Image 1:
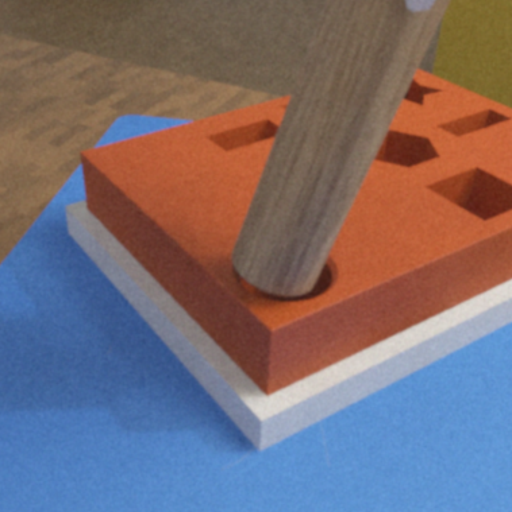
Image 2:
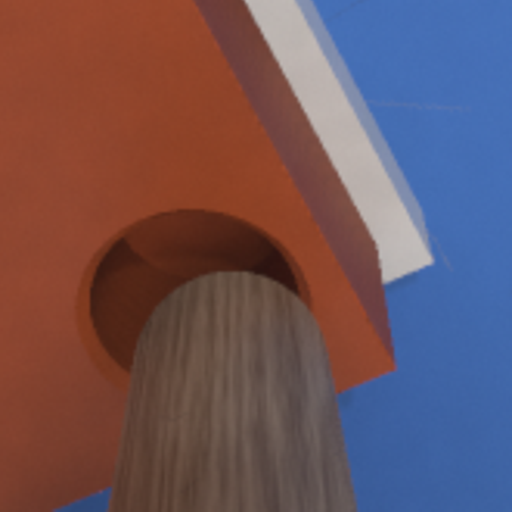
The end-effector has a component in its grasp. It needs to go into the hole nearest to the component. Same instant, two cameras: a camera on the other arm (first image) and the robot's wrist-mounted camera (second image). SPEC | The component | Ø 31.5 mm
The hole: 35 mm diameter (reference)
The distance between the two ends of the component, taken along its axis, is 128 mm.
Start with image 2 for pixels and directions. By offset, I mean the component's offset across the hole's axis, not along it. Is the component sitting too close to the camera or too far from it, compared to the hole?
Too far
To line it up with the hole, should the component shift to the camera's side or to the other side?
the camera's side
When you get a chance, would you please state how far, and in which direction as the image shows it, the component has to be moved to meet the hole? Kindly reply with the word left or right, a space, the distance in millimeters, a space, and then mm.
left 6.5 mm
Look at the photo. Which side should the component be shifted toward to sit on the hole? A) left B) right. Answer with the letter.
A
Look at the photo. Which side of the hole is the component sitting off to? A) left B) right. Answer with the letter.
B
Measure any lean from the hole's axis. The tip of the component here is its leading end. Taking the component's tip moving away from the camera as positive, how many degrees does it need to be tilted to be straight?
-16.4°
